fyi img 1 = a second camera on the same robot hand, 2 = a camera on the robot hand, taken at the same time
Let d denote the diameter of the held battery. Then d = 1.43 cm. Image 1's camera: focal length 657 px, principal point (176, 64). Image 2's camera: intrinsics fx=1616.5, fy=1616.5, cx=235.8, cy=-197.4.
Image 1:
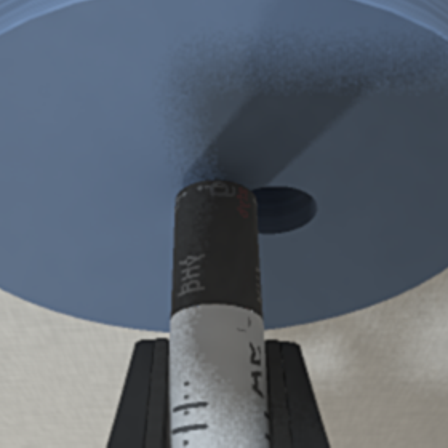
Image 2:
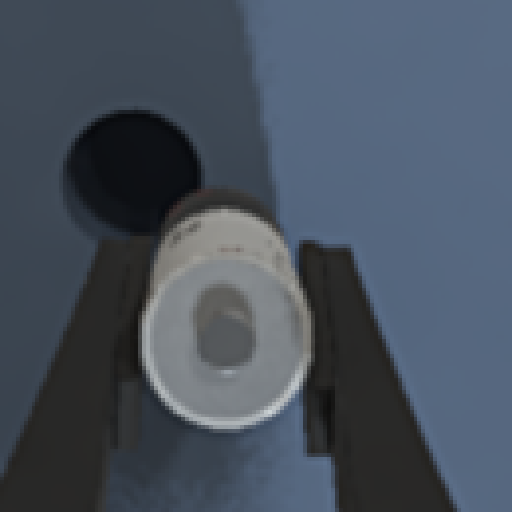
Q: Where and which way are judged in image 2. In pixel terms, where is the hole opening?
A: (132, 181)
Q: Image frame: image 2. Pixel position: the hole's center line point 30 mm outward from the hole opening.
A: (108, 222)
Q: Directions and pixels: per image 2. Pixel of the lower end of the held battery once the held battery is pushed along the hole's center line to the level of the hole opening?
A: (221, 247)
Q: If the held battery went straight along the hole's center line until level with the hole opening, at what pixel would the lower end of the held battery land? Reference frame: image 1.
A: (215, 191)
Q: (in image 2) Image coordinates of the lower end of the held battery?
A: (221, 250)
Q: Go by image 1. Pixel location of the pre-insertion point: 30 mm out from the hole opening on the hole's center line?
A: (291, 381)
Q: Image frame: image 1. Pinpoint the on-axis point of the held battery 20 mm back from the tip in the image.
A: (216, 312)
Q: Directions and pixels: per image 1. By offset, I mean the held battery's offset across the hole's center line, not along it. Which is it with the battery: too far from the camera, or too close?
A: Too close to the camera, 7.8 mm.
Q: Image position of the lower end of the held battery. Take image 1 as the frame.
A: (215, 200)
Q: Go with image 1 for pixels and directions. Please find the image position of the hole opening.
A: (272, 211)
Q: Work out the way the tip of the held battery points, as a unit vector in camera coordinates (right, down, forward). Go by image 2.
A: [-0.02, 0.13, 0.99]
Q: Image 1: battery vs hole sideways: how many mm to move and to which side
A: 10.1 mm, right
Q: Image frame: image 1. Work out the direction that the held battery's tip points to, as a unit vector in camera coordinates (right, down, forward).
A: [0.03, -0.73, 0.68]
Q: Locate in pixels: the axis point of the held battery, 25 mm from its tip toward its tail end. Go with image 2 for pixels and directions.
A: (223, 287)
